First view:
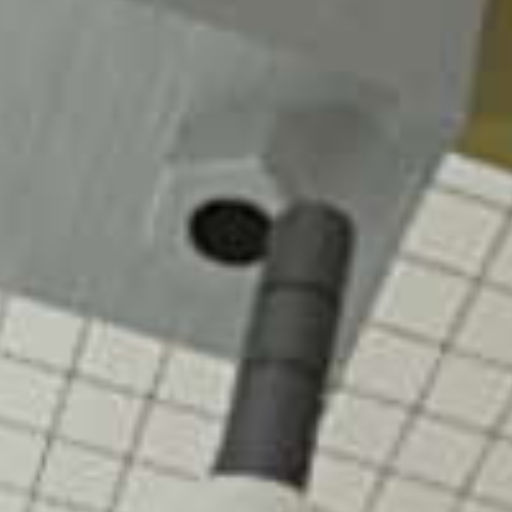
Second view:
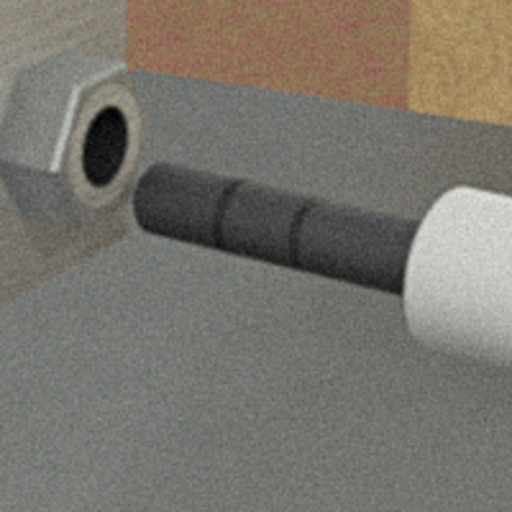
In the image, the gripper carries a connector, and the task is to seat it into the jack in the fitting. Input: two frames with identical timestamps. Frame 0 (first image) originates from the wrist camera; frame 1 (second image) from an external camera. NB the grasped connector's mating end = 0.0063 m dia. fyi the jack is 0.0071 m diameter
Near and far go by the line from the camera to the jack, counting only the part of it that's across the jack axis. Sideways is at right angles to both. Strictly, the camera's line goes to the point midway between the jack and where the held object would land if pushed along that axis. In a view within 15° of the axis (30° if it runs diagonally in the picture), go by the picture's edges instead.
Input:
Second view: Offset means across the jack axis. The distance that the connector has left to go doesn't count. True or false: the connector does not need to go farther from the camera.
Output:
True
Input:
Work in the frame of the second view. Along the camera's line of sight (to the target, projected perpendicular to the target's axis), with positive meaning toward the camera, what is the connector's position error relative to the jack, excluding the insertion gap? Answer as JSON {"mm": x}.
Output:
{"mm": -6}
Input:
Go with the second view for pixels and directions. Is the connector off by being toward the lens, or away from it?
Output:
Away from the lens, 6 mm.
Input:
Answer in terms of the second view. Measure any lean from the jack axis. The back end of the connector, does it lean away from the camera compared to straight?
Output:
No
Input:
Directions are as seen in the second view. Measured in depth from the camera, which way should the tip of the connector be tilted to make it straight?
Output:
Toward the camera
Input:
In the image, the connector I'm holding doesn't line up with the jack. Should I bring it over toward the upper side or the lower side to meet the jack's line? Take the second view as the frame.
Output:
upper
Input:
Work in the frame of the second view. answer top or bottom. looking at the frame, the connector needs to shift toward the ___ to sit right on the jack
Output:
top
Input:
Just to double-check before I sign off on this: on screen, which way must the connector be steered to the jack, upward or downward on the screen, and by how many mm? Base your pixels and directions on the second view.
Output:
Upward, 3 mm
